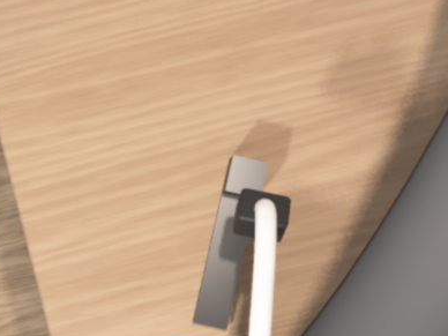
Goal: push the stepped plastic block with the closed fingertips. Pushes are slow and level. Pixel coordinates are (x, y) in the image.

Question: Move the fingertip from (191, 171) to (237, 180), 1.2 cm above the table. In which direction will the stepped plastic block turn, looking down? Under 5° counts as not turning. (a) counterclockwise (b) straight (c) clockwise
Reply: c
